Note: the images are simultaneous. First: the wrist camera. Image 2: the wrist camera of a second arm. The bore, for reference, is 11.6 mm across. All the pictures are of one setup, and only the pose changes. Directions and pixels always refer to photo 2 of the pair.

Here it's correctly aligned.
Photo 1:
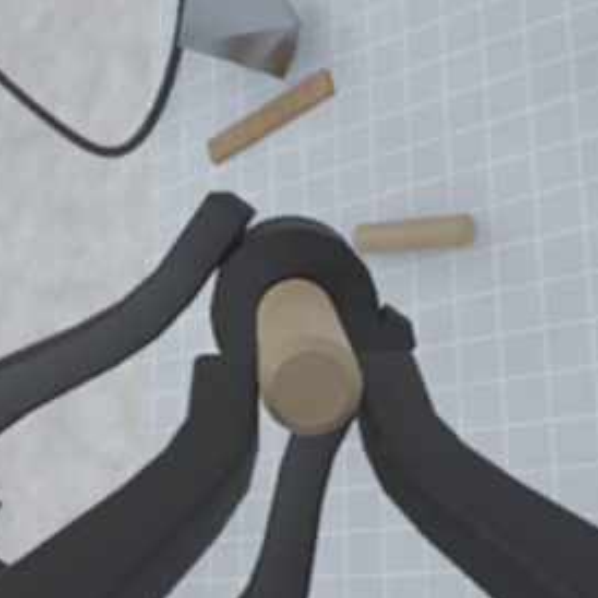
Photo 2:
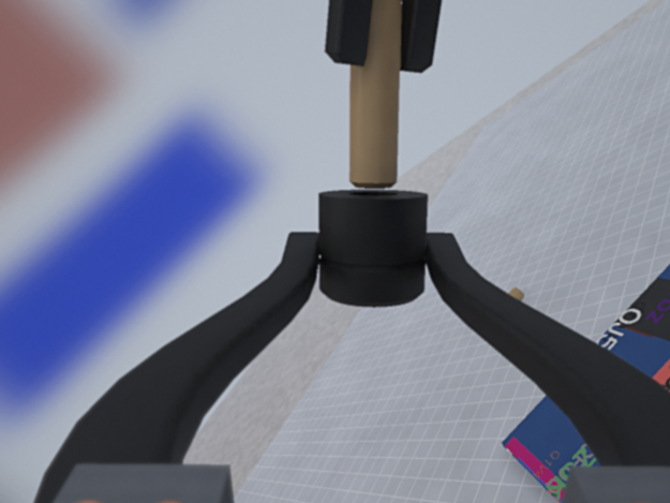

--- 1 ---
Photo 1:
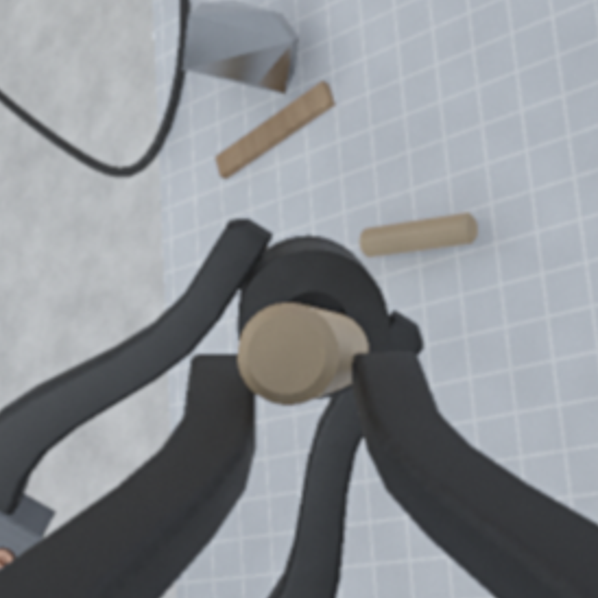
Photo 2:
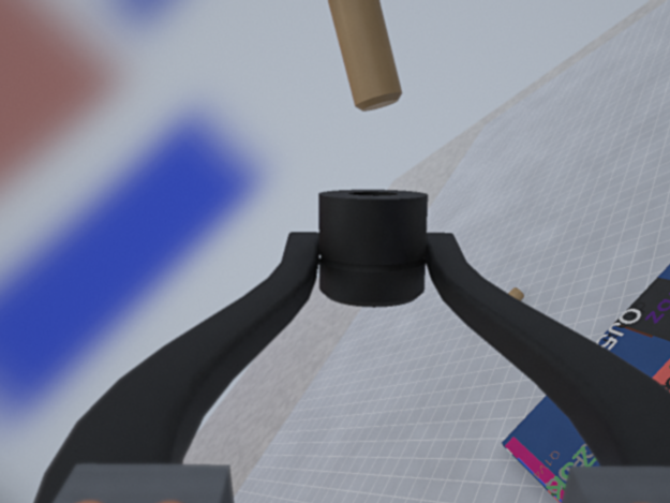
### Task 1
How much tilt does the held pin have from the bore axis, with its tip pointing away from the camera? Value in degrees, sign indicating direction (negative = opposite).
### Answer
-3

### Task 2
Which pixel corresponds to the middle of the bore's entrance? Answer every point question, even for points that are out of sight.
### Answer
(373,193)

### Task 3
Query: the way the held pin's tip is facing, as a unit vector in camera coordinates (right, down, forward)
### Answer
[0.26, 0.96, 0.12]

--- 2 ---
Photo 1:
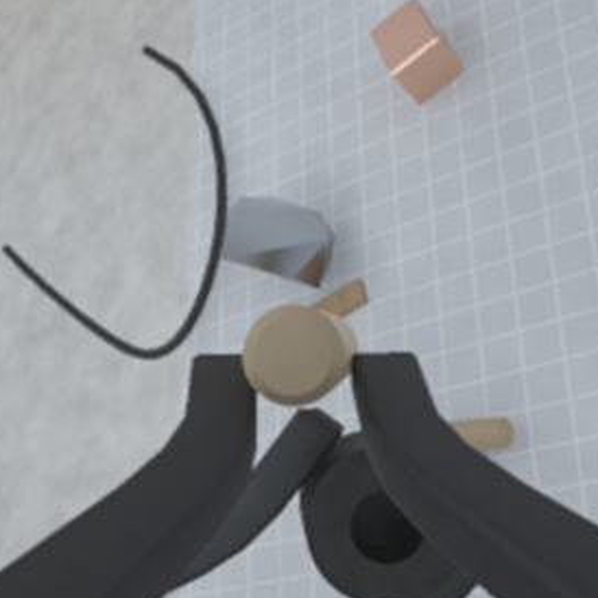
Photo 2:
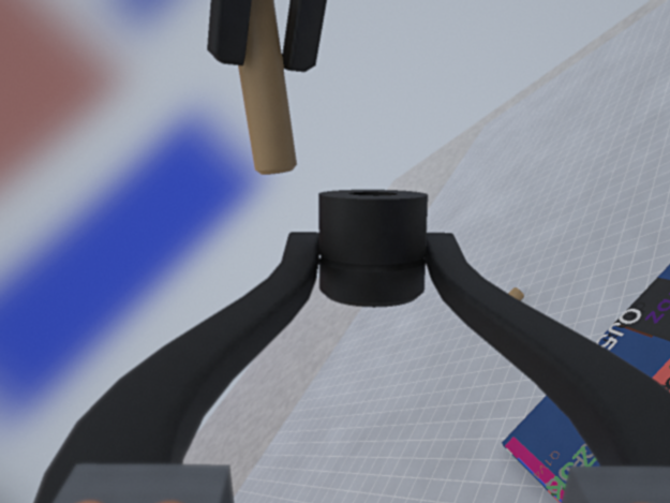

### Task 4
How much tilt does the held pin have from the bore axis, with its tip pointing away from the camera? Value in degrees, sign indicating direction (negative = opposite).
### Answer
3

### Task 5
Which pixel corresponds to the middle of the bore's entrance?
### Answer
(373,193)

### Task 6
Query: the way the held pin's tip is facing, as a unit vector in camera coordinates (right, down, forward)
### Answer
[0.12, 0.96, 0.26]

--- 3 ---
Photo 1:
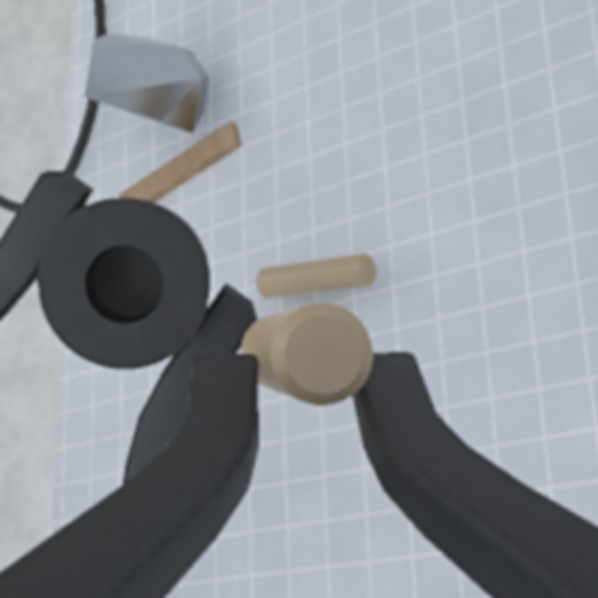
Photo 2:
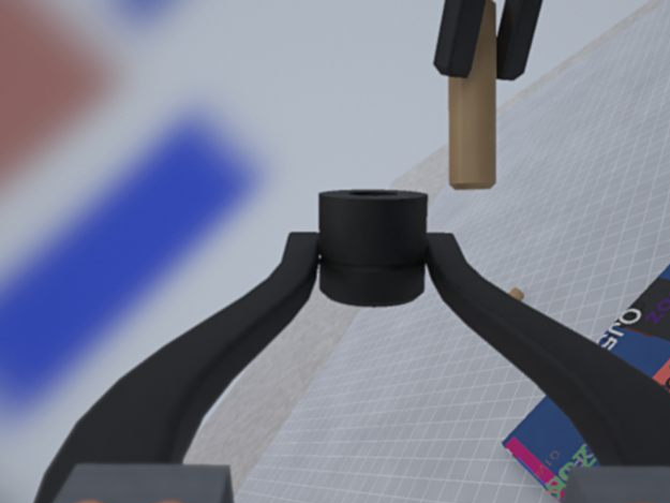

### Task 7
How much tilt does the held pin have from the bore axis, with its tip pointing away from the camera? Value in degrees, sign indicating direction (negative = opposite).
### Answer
-7

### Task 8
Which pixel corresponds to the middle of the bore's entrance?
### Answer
(373,193)

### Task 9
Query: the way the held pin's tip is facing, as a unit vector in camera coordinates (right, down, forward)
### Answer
[0.02, 1.00, 0.08]

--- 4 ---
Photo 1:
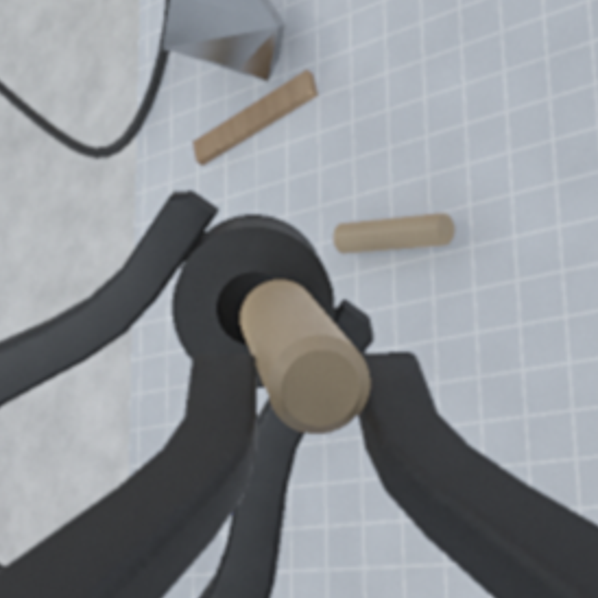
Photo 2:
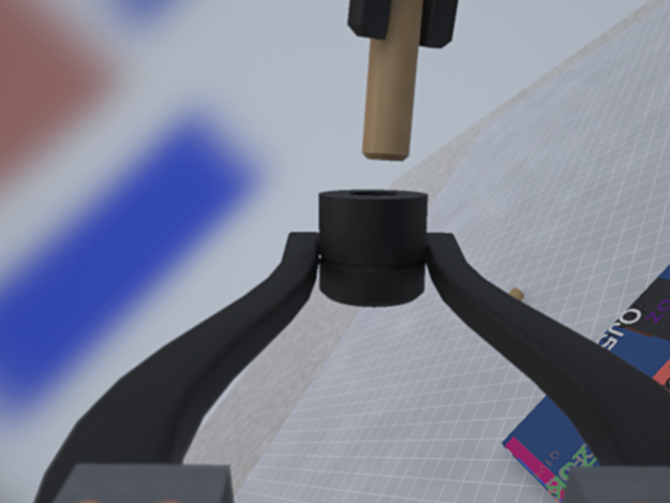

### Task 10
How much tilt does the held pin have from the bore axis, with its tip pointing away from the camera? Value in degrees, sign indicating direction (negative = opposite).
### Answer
-3

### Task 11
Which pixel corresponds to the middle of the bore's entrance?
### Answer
(373,193)

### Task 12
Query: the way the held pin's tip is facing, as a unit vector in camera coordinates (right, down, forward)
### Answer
[-0.07, 0.99, 0.15]

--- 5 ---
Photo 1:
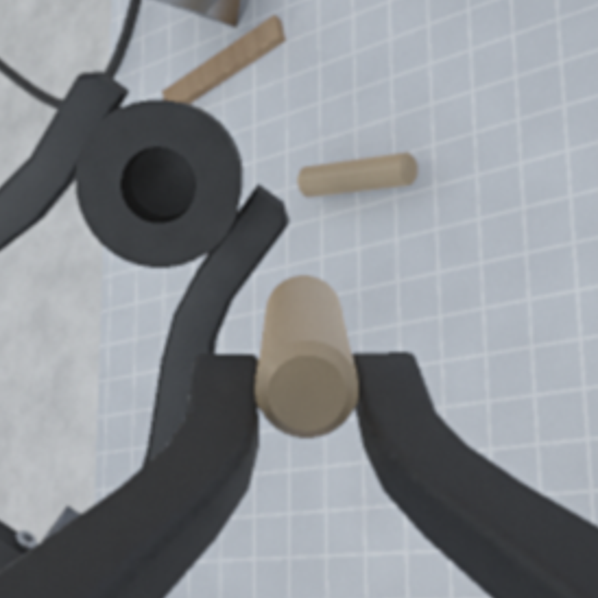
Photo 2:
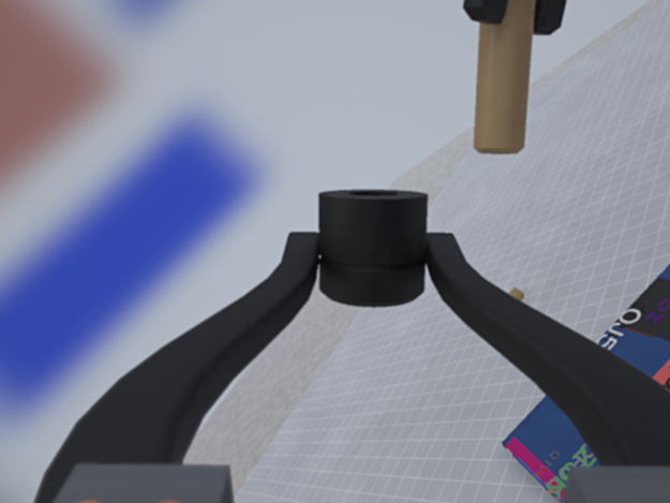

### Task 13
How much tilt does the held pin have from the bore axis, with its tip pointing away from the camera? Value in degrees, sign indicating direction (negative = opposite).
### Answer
2

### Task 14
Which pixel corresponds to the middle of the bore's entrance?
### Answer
(373,193)

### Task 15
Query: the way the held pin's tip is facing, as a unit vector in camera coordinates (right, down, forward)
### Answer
[0.01, 0.97, 0.24]
